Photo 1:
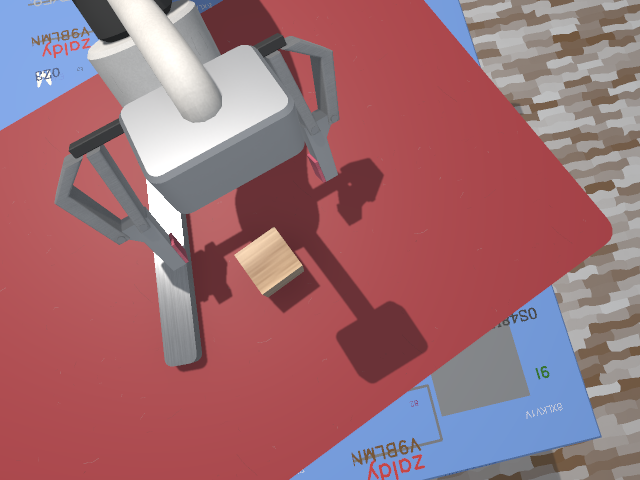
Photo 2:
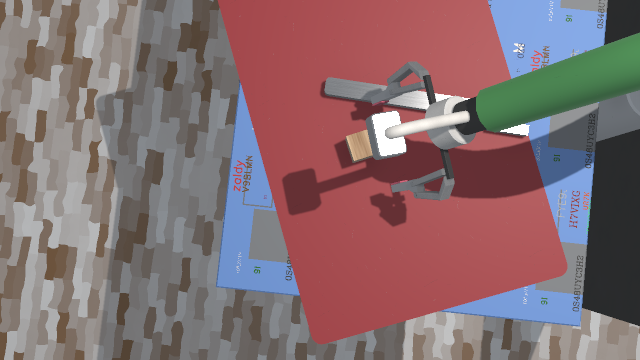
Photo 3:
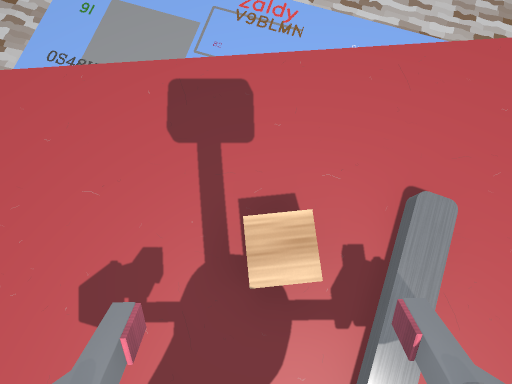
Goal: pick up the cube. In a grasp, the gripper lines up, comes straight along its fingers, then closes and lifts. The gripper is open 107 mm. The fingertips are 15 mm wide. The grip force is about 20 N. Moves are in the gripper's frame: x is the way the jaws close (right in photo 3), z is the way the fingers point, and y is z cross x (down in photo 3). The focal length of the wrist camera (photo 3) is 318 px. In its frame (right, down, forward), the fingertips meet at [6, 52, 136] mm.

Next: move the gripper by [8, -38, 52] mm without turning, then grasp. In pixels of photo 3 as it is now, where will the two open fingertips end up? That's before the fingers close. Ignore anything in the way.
[178, 183] and [383, 180]

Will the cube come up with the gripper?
No

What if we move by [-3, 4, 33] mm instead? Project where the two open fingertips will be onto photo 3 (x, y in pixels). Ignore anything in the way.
[159, 270] and [362, 267]

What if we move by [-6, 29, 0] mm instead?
[142, 360] and [370, 357]
